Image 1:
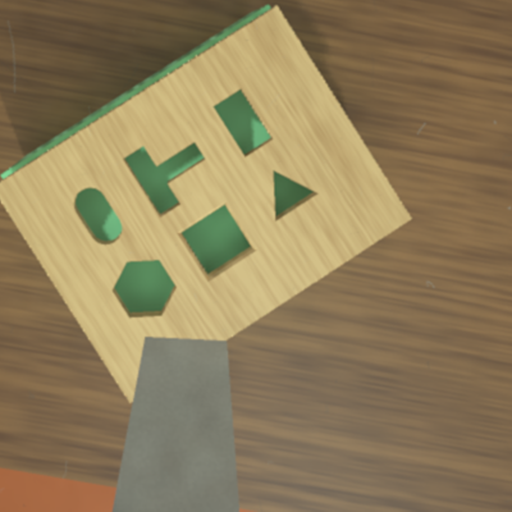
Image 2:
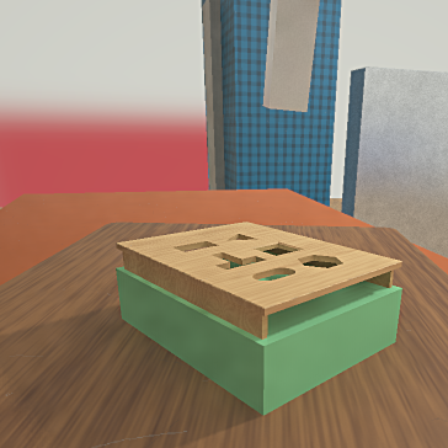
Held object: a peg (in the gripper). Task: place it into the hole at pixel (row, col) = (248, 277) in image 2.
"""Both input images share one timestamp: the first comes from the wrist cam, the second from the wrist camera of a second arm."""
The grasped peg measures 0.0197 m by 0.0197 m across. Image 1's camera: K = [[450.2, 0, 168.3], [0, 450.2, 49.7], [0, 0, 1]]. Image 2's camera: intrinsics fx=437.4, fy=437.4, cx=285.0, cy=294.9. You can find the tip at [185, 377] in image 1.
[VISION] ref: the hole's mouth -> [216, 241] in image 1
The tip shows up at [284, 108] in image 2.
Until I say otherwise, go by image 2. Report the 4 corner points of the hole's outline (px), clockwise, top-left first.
[252, 247], [277, 242], [302, 249], [276, 255]
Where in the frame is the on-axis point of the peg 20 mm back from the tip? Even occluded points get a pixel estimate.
[288, 66]
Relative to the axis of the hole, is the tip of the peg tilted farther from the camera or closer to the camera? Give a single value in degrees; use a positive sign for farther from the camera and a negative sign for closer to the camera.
5
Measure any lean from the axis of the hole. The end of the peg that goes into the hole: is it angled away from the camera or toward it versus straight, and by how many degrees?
Away from the camera, 5°
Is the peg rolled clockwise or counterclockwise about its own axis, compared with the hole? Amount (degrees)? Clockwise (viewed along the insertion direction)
32° clockwise
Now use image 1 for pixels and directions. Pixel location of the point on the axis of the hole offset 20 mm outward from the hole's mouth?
[223, 263]
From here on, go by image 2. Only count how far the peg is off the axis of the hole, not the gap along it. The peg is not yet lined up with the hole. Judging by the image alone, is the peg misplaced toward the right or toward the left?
Toward the right
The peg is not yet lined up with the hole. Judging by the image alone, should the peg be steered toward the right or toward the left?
Toward the left
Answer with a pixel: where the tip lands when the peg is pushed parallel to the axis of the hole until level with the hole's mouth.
[281, 256]
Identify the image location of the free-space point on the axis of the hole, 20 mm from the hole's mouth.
[277, 216]
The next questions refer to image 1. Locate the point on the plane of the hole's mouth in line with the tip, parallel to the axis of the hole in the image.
[174, 239]
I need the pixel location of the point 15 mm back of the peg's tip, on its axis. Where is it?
[182, 433]
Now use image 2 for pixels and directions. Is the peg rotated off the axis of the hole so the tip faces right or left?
left
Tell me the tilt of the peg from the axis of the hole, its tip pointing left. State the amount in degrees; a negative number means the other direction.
4
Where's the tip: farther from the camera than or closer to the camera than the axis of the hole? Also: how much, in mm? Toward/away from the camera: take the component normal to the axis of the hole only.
18 mm closer
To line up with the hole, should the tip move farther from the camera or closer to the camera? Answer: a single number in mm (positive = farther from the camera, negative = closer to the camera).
18
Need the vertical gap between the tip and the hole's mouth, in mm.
81
